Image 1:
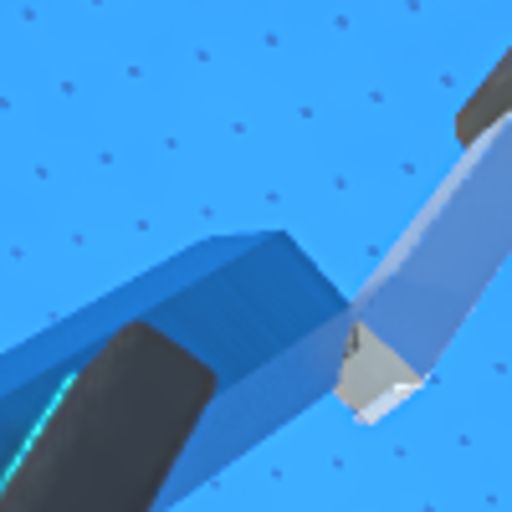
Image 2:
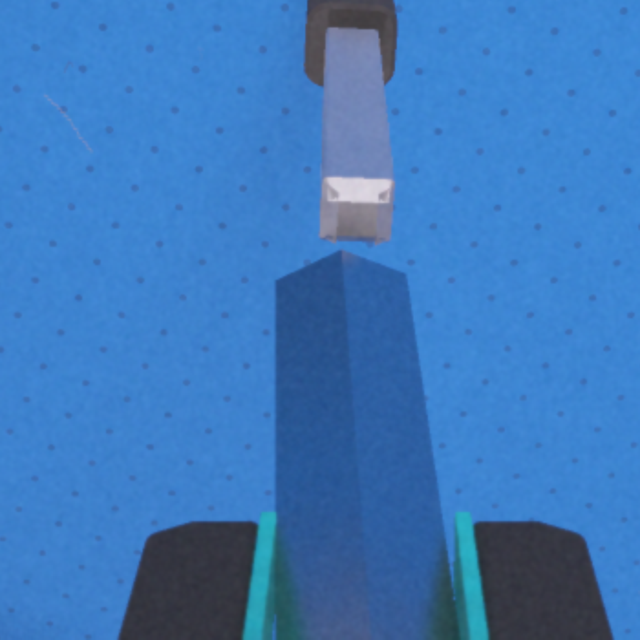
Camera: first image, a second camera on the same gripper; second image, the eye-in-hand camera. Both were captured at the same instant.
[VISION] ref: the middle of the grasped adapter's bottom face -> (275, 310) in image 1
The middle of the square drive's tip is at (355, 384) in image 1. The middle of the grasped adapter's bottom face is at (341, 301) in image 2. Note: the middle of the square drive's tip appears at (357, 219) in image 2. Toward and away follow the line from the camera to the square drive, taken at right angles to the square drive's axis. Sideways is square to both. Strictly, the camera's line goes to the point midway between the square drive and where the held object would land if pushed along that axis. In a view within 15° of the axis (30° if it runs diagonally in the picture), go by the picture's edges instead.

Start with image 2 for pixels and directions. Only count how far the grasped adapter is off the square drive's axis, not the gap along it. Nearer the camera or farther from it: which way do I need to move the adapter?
Nearer the camera.
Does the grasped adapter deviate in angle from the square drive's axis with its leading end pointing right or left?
left
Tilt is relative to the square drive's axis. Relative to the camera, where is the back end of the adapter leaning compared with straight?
Away from the camera
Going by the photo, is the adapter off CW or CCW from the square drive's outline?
It's off 3° CCW.
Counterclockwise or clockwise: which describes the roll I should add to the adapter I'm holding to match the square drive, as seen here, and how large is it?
Clockwise, 3°.
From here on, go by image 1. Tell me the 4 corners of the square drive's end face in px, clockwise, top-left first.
(304, 376), (351, 339), (406, 392), (359, 428)
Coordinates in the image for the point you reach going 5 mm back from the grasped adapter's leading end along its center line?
(230, 339)
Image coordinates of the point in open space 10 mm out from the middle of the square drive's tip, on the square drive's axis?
(298, 463)
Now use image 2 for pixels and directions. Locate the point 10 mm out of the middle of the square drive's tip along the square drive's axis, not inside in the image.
(359, 288)
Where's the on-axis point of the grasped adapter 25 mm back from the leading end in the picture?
(361, 589)
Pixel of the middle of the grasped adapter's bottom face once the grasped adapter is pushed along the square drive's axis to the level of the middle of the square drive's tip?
(341, 291)
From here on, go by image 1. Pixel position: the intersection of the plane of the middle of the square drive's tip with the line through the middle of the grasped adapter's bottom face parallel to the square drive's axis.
(283, 300)
